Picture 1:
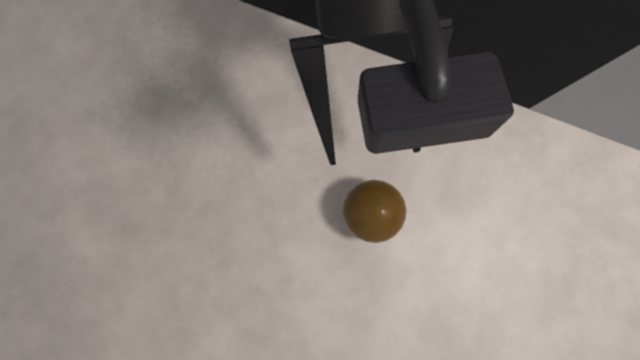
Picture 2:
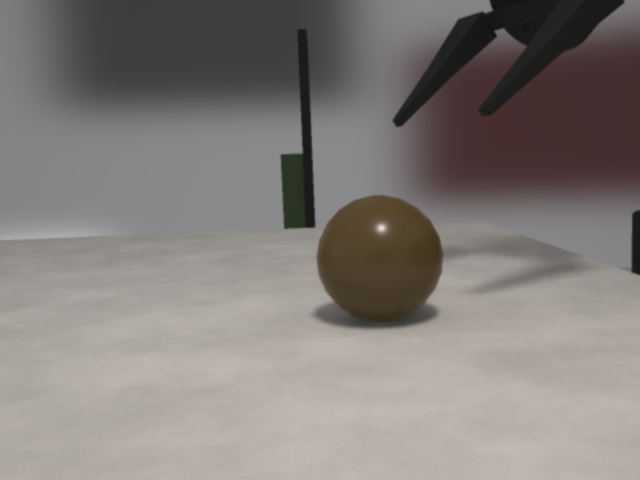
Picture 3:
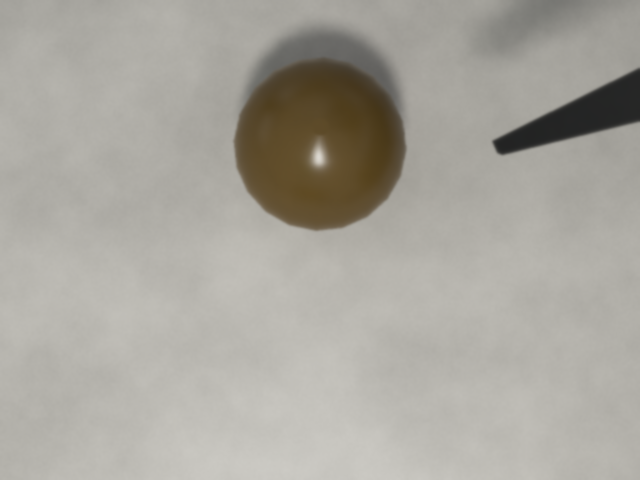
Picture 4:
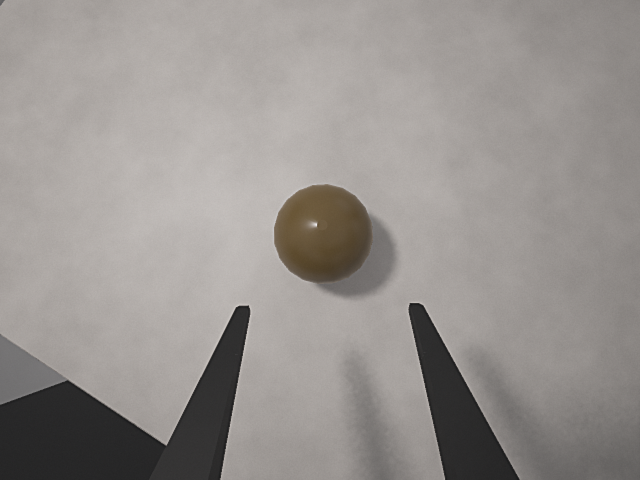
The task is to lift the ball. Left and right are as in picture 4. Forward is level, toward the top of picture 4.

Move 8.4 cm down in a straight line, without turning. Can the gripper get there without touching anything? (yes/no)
yes
